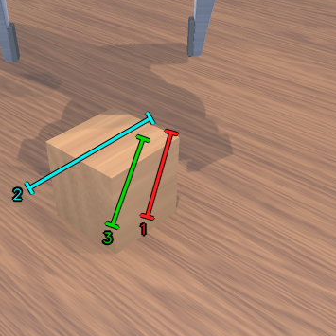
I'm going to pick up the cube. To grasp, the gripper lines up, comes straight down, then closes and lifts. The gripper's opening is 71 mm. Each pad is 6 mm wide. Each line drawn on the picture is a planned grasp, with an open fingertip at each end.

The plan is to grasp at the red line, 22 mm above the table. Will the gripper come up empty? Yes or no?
Yes
